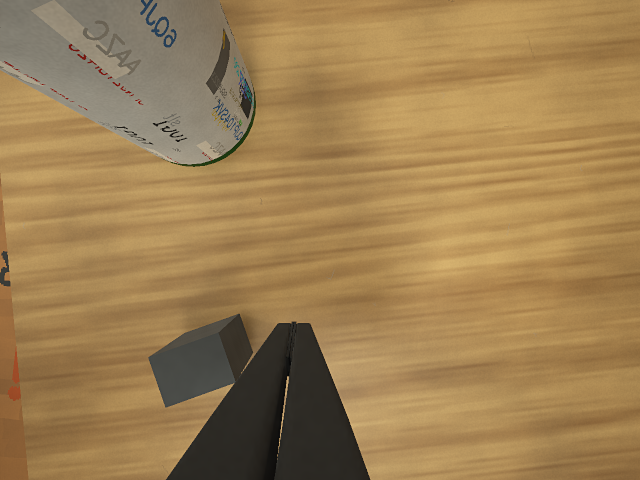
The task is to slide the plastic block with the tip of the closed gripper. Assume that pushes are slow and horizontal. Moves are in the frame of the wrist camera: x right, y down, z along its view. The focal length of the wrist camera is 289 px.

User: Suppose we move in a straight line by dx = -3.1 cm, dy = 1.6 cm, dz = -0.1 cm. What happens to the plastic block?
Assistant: It slides, and turns clockwise by about 25° (seen from above).

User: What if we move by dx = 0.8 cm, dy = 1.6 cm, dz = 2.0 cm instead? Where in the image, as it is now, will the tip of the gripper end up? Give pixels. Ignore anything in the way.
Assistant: (313, 348)

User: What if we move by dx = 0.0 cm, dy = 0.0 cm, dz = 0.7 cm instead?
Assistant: (295, 324)

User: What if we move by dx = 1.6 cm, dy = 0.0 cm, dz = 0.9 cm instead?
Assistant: (329, 324)

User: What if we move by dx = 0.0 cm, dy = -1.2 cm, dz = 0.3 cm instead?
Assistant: (294, 300)

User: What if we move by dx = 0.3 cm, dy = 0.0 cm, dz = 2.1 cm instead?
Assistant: (304, 316)
